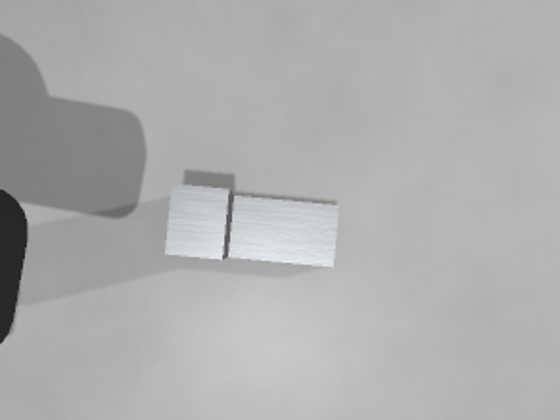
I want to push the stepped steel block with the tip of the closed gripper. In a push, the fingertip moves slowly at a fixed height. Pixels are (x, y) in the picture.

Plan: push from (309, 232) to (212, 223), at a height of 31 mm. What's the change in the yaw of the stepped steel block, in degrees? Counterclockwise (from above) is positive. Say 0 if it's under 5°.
0
